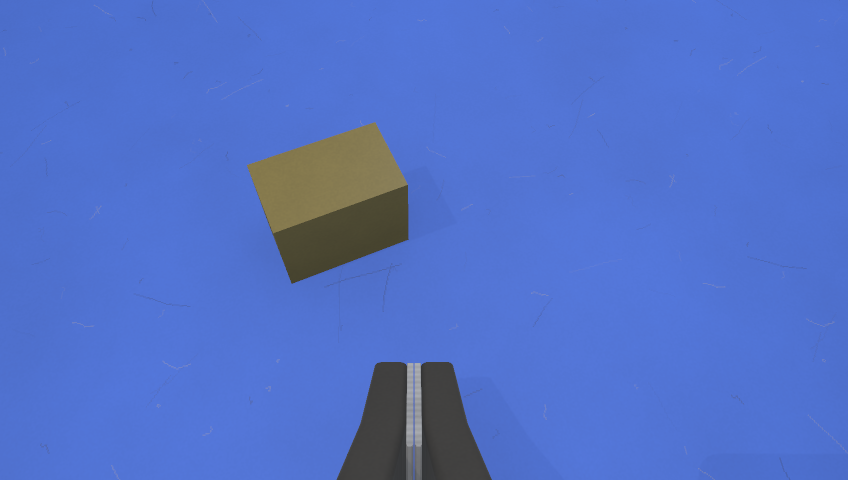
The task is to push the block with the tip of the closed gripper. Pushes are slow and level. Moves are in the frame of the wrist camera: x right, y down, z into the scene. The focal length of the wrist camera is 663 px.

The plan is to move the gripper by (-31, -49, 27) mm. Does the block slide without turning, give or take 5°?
No

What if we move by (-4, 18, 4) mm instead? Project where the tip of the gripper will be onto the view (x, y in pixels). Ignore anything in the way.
(399, 465)

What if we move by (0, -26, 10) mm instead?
(414, 294)

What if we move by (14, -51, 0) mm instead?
(469, 197)

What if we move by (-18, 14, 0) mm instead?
(343, 457)

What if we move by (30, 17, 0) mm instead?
(533, 467)
